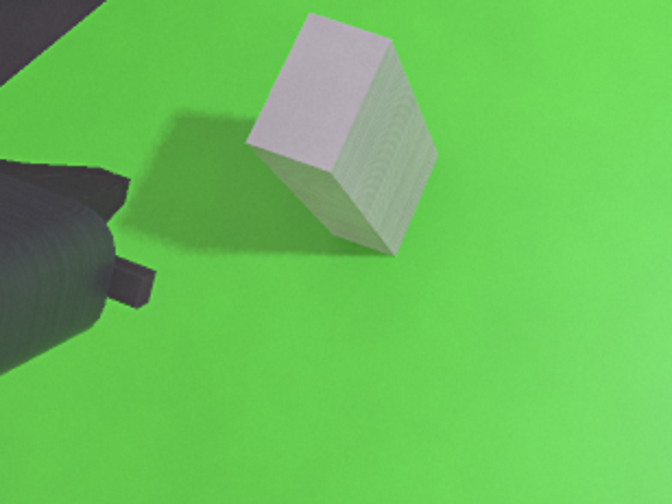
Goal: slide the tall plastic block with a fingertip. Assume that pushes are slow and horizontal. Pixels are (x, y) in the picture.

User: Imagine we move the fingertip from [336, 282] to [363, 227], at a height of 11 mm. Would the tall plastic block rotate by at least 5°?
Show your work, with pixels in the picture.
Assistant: In the picture, it goes mostly up.
The center of mass is at [357, 149]. Projected to the push's height, it's at [381, 186].
The push's line passes through the center of mass.
Pushing up, through the center of mass, slides it with almost no turn.
Answer: No.
